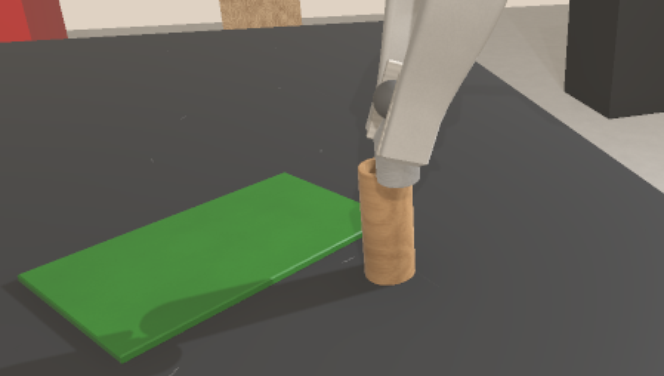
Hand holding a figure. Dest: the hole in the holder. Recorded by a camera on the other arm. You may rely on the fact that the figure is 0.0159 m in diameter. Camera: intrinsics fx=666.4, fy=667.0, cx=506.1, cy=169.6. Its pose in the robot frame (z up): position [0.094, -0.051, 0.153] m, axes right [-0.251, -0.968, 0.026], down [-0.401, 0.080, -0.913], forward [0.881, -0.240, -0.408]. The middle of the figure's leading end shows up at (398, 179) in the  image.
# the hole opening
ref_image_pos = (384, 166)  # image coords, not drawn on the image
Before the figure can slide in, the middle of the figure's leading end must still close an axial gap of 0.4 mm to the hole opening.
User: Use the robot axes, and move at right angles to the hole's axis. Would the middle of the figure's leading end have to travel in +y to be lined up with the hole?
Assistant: Yes
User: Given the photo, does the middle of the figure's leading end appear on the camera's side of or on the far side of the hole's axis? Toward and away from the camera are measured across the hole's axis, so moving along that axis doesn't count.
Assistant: Camera's side
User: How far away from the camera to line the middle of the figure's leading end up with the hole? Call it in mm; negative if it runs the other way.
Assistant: 13.4
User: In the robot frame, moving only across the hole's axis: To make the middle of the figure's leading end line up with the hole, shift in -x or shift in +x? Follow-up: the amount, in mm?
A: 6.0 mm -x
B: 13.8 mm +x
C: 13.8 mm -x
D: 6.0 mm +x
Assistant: B
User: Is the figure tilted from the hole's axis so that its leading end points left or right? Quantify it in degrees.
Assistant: 1 degree right
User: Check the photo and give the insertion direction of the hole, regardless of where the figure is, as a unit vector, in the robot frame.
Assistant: [0.00, 0.00, -1.00]
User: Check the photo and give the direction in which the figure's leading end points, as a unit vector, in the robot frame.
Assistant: [0.03, -0.02, -1.00]
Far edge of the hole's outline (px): (384, 158)
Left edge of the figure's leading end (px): (378, 180)
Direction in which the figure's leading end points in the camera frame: [-0.01, 0.90, 0.43]
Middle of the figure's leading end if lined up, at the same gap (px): (384, 165)
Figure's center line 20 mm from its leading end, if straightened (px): (396, 128)
